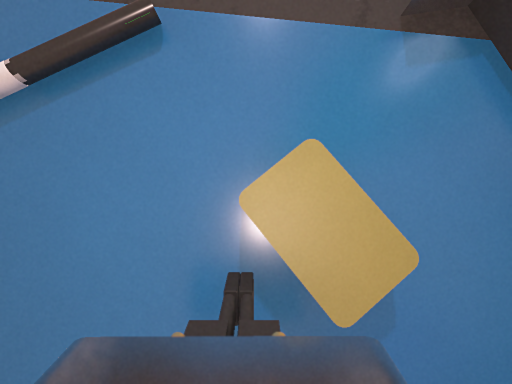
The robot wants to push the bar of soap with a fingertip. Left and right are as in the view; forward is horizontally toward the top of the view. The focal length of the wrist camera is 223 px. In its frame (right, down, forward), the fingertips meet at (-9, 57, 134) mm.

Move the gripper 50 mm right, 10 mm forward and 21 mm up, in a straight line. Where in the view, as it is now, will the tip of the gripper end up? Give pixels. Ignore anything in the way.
(336, 280)

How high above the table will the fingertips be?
26 mm

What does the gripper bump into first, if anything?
The bar of soap
